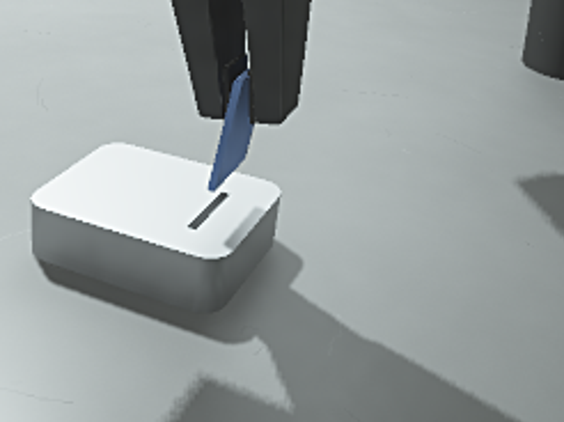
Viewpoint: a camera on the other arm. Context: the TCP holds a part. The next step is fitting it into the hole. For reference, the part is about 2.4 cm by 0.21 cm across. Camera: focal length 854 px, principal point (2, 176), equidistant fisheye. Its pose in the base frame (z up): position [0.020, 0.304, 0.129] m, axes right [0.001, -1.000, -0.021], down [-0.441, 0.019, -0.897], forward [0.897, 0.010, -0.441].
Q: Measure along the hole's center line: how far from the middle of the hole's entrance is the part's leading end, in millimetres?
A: 11.1 mm
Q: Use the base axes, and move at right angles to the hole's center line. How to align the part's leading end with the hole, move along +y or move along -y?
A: +y
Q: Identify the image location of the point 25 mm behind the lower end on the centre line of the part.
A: (248, 91)
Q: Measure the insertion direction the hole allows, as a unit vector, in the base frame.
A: [0.00, 0.00, -1.00]
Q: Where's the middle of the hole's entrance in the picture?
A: (209, 210)
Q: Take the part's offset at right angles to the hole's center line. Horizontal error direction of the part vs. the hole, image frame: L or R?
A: R
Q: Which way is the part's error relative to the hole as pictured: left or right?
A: Right
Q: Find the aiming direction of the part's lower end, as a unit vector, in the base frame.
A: [0.10, 0.12, -0.99]
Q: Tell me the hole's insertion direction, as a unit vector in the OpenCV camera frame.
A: [0.02, 0.90, 0.44]
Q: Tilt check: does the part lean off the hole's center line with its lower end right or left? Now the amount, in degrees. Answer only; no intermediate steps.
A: Left, 8°
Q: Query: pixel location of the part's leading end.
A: (226, 174)
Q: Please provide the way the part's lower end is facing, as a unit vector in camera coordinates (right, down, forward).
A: [-0.10, 0.85, 0.52]
